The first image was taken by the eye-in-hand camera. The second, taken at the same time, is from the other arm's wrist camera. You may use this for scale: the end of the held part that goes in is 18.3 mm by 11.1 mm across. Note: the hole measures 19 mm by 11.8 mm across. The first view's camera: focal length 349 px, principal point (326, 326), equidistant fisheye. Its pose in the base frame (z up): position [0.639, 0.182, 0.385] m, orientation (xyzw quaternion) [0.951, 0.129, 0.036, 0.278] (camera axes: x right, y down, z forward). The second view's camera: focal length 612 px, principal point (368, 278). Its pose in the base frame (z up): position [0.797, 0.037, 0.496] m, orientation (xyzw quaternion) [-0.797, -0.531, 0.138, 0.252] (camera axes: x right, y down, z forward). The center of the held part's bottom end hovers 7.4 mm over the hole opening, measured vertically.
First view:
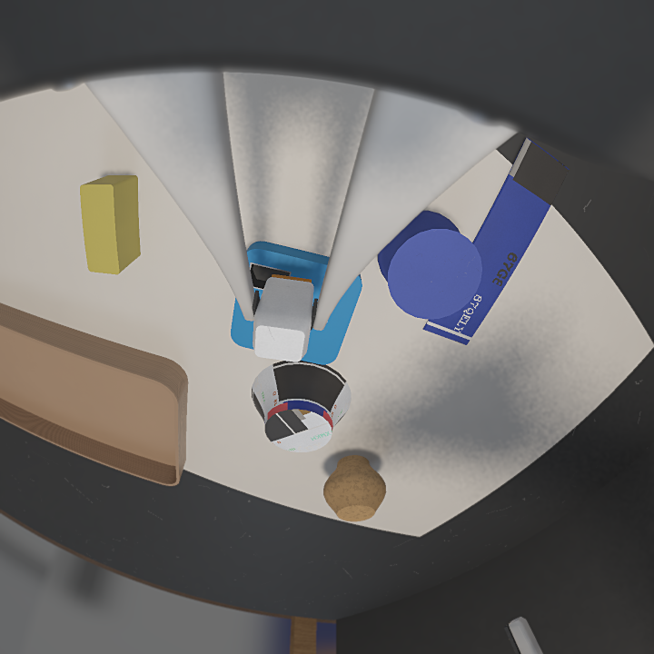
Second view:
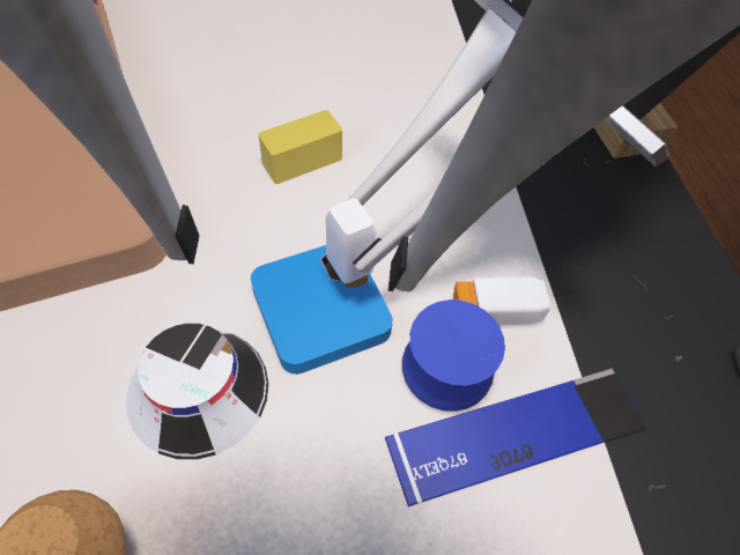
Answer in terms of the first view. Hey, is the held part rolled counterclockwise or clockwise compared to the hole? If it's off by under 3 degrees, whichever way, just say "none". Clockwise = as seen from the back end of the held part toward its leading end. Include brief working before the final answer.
Across its leading end, its midline runs from (271, 284) to (310, 289)
Matched to the hole, that would run from (271, 282) to (309, 291)
So it's rolled about 6° counterclockwise
Final answer: counterclockwise
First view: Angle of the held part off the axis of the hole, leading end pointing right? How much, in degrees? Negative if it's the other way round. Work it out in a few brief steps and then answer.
Leading end at (290, 287)
30 mm back along its center line: (283, 320)
If it were straight, that would be at (283, 320)
The difference has a component of 0.1 px right
At about 2.53 px/mm, that's 0.1 / 2.53 = 0.0 mm
Its back end leans asin(0.0 / 30) = 0° that way
Final answer: 0
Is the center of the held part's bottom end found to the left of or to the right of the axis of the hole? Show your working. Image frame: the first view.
Leading end at (290, 287), hole at (268, 279)
Gap along the axis ≈ 7.4 mm
Pushed straight in, it lands at (292, 280)
Its miss has a component of 23.2 px right
Scale that way ≈ 2.05 px/mm
Offset = 23.2 / 2.05 = 11.3 mm
Final answer: right
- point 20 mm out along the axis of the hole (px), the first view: (261, 298)
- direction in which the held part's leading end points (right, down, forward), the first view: [0.00, -0.54, 0.84]
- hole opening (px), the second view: (336, 265)
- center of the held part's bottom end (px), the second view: (349, 273)
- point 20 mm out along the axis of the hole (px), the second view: (336, 242)
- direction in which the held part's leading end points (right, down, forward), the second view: [-0.05, 0.55, 0.84]
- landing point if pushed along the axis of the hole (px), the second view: (348, 281)
